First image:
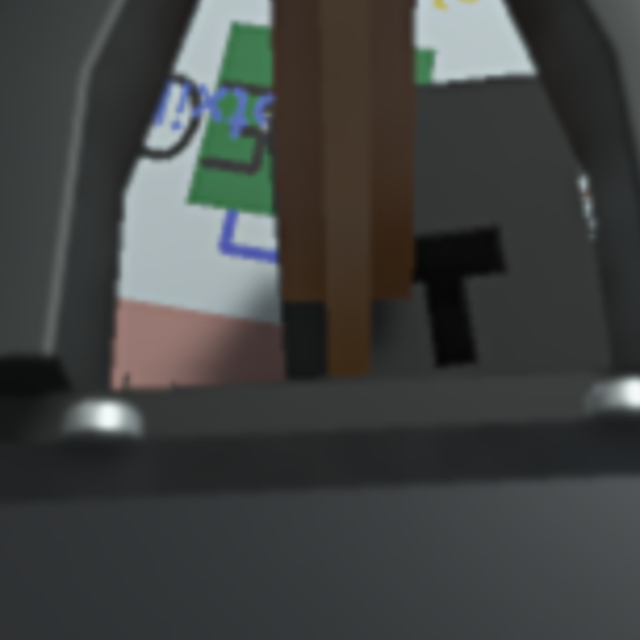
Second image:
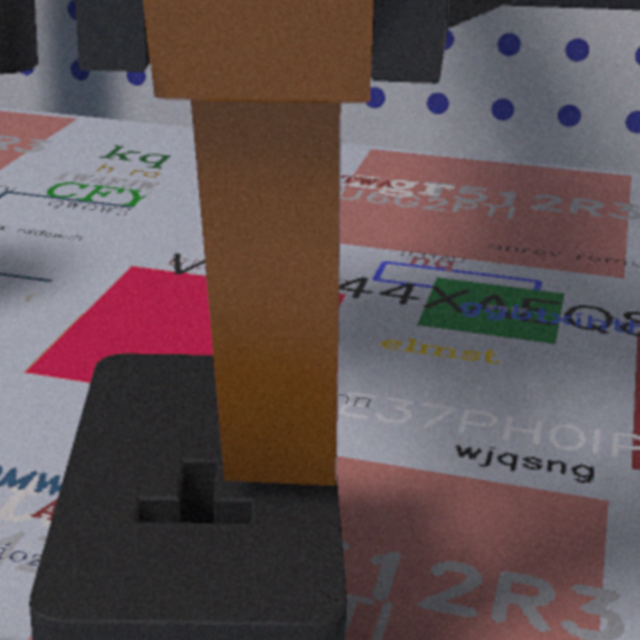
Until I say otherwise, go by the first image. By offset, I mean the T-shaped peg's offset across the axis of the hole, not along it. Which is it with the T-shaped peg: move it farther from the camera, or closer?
Move it farther from the camera, 5.6 mm.
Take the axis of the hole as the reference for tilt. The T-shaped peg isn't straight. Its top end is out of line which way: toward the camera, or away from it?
away
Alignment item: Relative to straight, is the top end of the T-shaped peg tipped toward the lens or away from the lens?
The top end is tipped 19° away from the lens.
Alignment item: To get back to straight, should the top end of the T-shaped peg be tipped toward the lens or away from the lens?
The top end should be tipped 19° toward the lens.
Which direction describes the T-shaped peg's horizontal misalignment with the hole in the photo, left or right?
Left
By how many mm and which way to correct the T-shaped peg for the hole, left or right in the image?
13.1 mm right
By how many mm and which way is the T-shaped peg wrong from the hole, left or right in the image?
13.1 mm left
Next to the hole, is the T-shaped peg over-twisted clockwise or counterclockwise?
clockwise
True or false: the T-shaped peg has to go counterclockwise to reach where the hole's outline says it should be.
True.
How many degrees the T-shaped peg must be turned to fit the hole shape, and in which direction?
4° counterclockwise
